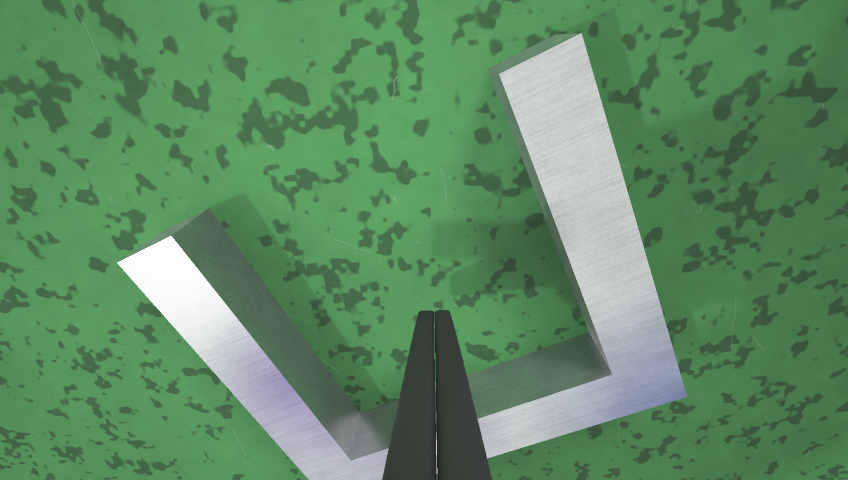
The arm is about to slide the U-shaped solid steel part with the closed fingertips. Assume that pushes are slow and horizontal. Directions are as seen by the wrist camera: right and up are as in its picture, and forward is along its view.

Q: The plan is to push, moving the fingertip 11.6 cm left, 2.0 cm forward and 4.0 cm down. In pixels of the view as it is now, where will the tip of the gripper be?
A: (149, 407)

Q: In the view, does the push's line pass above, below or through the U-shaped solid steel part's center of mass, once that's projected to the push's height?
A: Above it

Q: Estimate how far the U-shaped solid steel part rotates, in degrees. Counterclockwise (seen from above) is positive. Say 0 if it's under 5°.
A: 6
